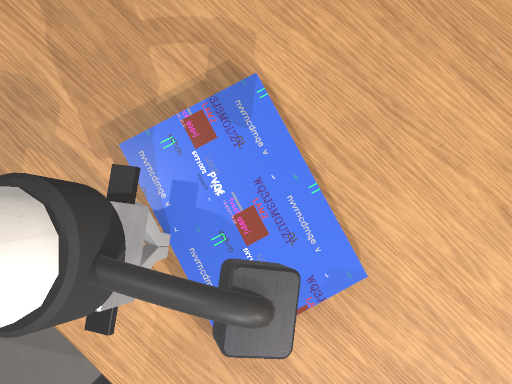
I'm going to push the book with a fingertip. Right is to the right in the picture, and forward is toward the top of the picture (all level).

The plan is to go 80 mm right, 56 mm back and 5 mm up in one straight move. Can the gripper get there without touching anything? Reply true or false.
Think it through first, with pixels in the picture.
Path of the gripper's tip: (162, 244) to (262, 317)
Height above the table: 24 mm to 29 mm
Nothing is in the way.
Answer: true
